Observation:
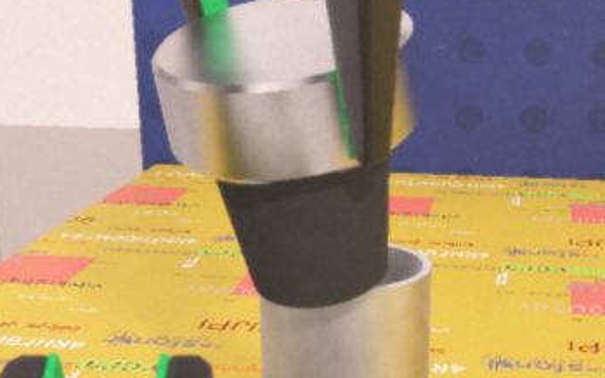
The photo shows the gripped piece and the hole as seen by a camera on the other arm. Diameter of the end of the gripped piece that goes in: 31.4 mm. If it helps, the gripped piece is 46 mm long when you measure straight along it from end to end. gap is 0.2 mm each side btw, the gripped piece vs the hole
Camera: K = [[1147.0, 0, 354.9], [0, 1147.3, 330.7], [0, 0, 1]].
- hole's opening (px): (344, 264)
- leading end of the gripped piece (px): (320, 271)
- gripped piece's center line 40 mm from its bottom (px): (286, 69)
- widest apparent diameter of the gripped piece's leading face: 136 px
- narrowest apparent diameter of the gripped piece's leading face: 69 px
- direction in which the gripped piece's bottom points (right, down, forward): [0.13, 0.82, 0.55]
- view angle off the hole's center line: 73°
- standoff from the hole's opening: 4 mm
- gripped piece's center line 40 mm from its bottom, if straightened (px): (317, 54)
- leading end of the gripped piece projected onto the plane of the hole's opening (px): (320, 288)
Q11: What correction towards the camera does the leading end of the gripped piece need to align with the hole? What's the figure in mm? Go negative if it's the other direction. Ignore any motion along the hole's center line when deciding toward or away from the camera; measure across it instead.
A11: -16
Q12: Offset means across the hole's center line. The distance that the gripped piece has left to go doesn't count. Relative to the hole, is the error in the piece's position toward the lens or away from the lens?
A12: Toward the lens
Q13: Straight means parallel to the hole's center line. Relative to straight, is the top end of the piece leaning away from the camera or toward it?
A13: It leans 13 degrees toward the camera.
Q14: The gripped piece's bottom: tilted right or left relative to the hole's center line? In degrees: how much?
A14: right, 7°
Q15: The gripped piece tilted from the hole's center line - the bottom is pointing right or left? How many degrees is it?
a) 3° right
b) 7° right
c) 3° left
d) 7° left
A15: b
